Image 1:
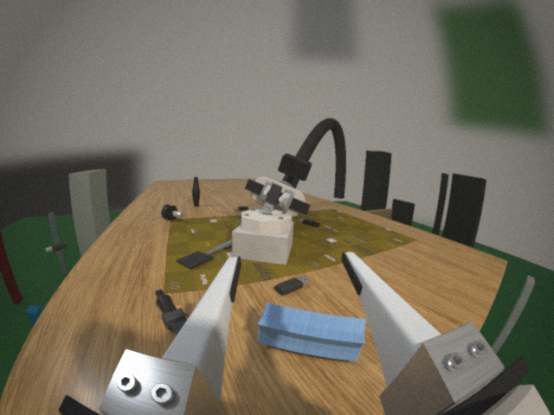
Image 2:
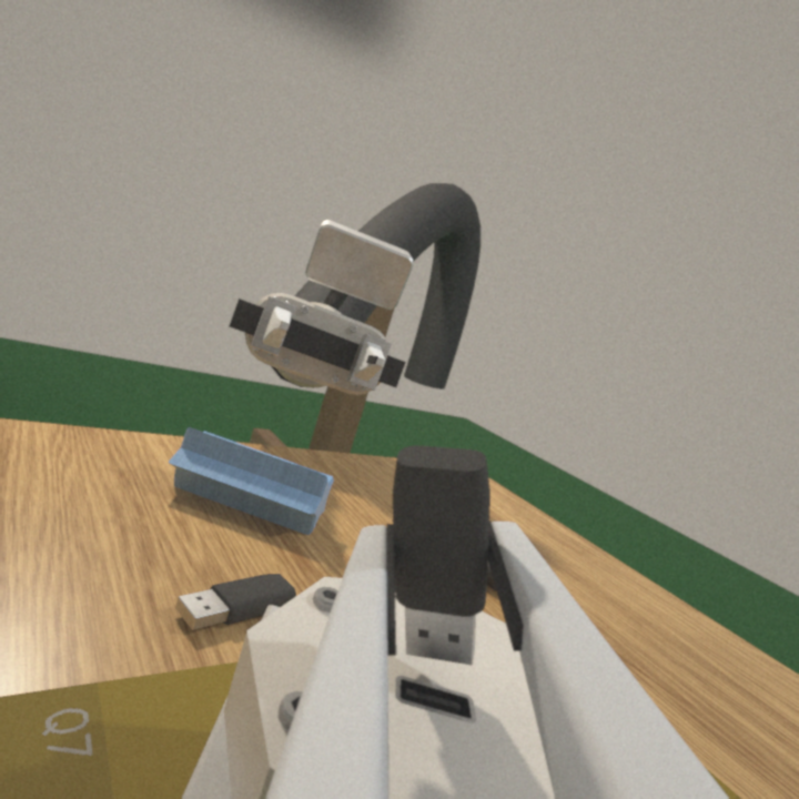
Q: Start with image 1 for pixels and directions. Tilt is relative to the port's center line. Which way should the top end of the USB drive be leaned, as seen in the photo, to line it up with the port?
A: Left
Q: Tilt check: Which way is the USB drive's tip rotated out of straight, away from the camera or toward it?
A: The tip is rotated 7° toward the camera.
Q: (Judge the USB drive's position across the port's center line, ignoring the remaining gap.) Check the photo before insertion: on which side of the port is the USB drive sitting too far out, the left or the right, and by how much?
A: The left, 1.1 mm
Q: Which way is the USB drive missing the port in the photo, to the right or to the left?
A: It's missing it to the left.
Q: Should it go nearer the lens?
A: No
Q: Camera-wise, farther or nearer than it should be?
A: Nearer
